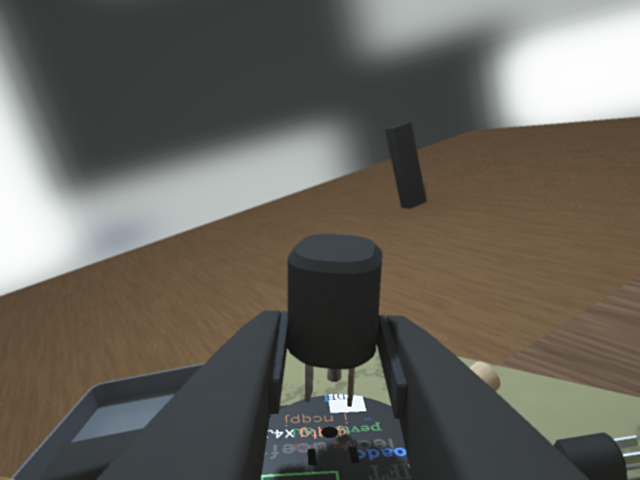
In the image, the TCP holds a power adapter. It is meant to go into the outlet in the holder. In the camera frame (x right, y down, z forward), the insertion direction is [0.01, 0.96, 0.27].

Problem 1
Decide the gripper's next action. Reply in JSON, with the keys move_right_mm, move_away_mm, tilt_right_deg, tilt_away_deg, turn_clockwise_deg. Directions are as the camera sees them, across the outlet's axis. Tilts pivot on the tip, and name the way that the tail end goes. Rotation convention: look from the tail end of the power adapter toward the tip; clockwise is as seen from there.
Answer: {"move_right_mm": -0.1, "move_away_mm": -6.0, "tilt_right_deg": -2, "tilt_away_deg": 2, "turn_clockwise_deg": -13}

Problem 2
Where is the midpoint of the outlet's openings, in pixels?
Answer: (331, 444)

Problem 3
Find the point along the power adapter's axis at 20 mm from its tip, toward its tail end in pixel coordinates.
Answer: (333, 331)

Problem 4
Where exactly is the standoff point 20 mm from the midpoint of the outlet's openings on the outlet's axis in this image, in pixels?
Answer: (331, 387)

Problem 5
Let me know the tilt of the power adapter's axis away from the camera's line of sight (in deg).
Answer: 56

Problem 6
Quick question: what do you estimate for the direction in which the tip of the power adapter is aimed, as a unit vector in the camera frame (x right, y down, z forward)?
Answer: [-0.02, 0.95, 0.30]

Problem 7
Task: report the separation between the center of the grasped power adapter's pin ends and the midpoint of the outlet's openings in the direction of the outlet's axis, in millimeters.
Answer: 15.6

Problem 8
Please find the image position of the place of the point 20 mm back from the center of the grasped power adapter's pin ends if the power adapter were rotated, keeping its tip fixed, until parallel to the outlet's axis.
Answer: (331, 330)

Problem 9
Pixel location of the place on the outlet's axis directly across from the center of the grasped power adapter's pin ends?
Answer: (331, 400)

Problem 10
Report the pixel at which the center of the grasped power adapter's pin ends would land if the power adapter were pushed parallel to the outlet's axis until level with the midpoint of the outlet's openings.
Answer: (331, 432)
